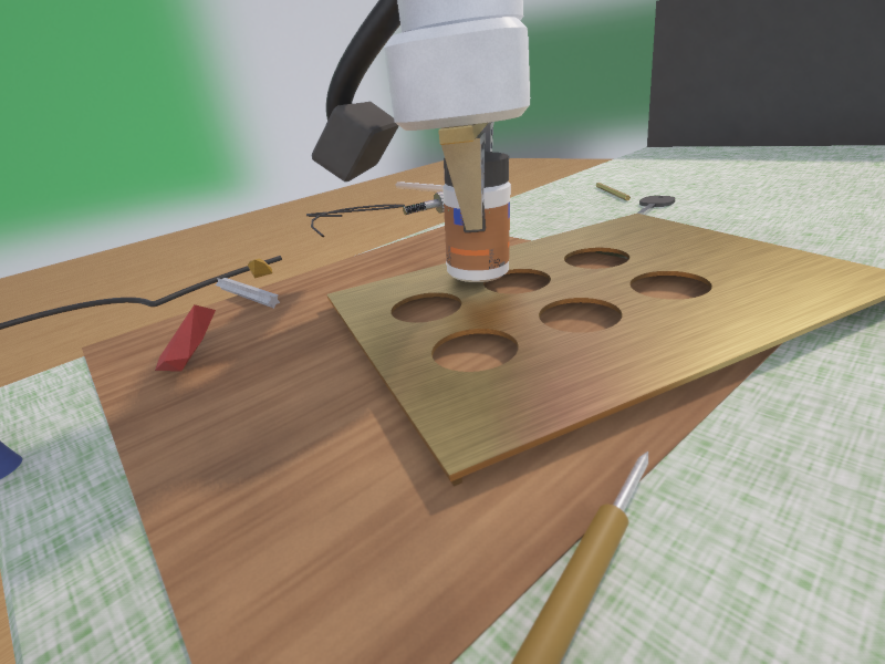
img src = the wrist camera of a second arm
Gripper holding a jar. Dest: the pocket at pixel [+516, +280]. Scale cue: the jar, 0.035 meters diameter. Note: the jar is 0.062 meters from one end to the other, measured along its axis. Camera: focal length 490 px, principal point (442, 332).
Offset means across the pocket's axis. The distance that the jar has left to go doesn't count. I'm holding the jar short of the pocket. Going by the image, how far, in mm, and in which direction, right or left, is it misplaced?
20.9 mm, left
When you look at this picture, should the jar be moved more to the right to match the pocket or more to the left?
right
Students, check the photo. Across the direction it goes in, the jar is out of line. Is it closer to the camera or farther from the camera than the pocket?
Farther
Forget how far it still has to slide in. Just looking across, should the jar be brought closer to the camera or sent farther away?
closer
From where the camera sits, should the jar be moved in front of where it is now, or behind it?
in front
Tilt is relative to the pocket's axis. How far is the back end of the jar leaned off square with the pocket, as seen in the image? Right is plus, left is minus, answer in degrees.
4°
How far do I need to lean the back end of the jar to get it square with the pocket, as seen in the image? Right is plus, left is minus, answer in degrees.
-4°
